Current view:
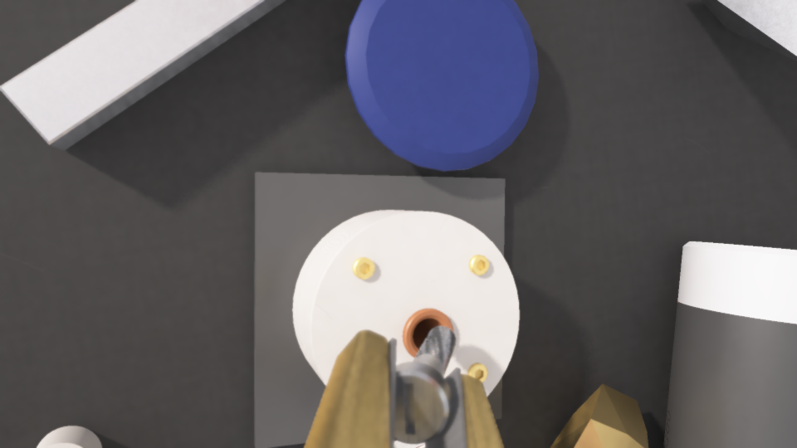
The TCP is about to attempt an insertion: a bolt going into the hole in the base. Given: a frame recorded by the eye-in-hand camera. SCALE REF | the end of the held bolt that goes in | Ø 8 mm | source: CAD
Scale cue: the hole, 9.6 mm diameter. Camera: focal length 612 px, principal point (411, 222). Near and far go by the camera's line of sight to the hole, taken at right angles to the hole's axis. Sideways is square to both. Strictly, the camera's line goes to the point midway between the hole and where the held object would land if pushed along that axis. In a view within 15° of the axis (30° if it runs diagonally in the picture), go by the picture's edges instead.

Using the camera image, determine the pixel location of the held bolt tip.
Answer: (442, 339)

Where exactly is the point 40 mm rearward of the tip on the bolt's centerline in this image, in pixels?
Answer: (414, 397)

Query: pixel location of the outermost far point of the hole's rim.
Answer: (443, 343)

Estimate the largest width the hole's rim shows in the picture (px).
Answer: 35 px

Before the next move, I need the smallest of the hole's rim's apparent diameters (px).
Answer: 31 px

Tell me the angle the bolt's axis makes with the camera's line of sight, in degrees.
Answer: 19 deg

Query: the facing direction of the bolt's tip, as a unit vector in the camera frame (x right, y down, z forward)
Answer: [0.19, -0.11, 0.98]

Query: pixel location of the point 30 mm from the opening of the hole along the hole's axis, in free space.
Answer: (478, 362)

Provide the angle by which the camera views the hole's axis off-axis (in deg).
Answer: 25 deg

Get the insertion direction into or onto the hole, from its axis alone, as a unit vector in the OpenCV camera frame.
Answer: [-0.34, -0.03, 0.94]

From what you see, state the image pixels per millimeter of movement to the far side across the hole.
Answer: 3.3

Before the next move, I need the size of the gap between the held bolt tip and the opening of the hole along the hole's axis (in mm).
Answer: 7.1 mm

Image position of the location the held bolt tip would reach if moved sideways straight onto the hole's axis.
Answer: (439, 341)

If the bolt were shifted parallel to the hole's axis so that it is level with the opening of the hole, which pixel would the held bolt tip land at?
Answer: (432, 334)

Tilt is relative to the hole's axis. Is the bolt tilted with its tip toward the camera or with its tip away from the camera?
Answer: It's tilted 25° with its tip away from the camera.

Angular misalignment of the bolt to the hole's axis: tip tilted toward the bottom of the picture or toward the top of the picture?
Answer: Up

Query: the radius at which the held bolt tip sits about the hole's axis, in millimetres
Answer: 0.7 mm
